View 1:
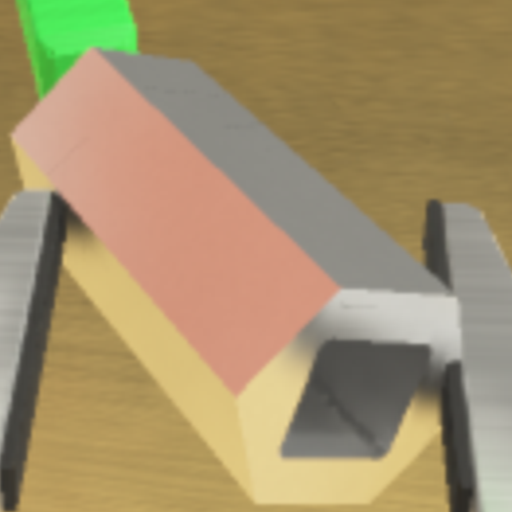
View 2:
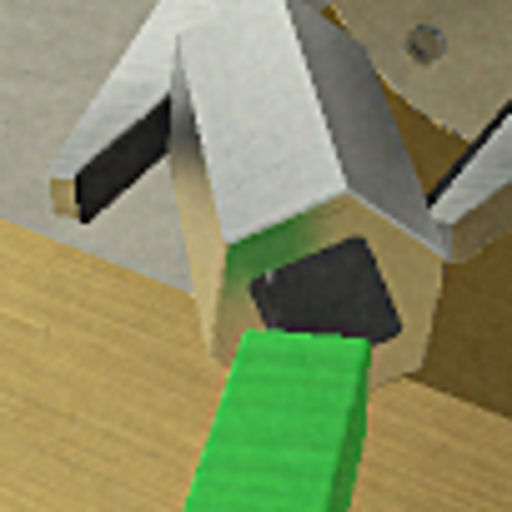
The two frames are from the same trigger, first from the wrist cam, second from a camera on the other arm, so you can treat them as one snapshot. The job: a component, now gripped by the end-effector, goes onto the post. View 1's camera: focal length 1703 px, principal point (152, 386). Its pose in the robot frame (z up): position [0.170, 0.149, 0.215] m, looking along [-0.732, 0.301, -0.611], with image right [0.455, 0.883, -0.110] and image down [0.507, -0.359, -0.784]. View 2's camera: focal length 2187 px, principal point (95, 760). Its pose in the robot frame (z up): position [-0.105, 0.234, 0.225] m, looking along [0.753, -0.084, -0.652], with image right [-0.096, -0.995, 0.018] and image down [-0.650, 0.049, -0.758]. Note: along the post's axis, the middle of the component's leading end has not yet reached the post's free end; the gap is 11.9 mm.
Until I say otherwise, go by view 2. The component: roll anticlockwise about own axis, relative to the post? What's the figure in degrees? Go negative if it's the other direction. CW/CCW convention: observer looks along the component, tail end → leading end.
-24
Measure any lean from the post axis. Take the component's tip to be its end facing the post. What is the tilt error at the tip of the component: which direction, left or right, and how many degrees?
Right, 15°
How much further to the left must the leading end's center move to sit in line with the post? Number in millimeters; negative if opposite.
-0.1
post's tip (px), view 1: (92, 82)
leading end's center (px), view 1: (112, 145)
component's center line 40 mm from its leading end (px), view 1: (339, 384)
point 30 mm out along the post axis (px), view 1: (144, 257)
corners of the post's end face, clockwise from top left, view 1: (46, 50), (129, 39), (136, 113), (55, 124)
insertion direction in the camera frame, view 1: [-0.17, -0.61, 0.78]
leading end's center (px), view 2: (326, 308)
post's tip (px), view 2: (307, 381)
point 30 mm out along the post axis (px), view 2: (355, 211)
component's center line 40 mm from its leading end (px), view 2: (266, 103)
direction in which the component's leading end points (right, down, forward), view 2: [0.06, 0.64, -0.77]
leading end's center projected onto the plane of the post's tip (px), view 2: (305, 381)
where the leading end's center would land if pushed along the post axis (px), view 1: (93, 82)
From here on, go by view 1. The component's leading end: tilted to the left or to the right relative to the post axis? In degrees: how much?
left, 15°
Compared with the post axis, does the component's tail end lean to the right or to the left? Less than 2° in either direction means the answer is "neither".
right
